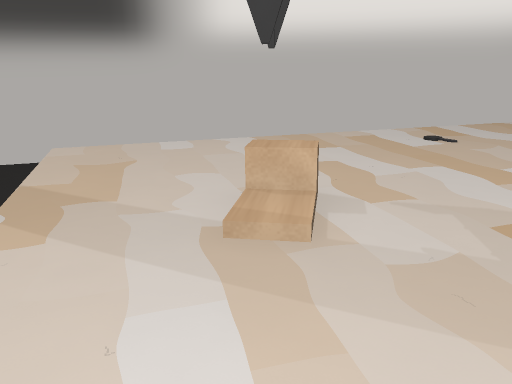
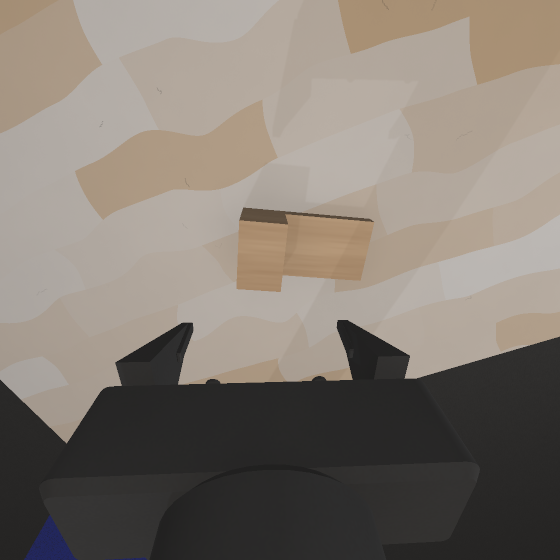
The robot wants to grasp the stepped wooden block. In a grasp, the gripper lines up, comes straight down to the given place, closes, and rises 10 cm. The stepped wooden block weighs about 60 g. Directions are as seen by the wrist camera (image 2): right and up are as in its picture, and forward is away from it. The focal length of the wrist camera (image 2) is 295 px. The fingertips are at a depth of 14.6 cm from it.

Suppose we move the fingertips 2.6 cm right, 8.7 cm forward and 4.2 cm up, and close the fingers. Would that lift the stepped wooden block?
No

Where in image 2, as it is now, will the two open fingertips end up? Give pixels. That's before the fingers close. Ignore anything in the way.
[259, 254] and [348, 254]

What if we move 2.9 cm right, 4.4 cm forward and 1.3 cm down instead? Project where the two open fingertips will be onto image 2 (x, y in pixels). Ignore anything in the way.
[258, 336] and [368, 334]

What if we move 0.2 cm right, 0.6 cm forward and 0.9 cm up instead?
[201, 307] and [339, 305]
